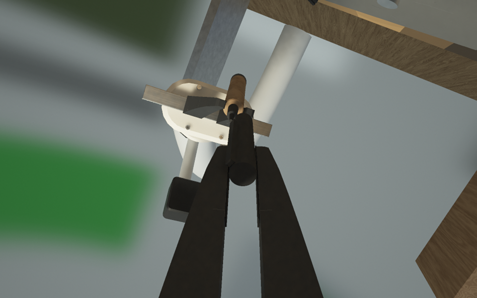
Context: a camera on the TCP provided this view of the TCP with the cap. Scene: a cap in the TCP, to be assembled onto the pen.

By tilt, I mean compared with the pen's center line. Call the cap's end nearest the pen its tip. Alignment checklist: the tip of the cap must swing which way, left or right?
right
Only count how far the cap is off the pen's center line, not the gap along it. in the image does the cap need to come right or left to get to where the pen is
left
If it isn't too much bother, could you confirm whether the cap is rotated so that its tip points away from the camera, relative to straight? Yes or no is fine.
Yes
